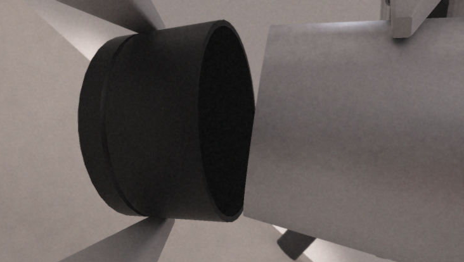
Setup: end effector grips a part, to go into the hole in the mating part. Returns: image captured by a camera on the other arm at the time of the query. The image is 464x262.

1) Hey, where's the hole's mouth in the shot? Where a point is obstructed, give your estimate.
(233, 122)

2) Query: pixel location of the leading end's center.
(257, 123)

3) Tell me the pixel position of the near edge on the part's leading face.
(252, 127)

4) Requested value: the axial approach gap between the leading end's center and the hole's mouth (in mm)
9.3 mm

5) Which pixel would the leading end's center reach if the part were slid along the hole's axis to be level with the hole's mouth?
(227, 124)

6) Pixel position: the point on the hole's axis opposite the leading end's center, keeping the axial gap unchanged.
(262, 121)

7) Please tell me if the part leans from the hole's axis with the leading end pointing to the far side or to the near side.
near side

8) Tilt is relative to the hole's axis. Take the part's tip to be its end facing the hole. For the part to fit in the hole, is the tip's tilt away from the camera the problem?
No

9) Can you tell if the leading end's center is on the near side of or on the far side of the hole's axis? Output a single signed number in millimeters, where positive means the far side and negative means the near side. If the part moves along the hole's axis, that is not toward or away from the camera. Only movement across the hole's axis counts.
-6.4

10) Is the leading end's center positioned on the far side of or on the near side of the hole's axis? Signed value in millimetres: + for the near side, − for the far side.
6.4

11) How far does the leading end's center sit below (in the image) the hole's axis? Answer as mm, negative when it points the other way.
0.5
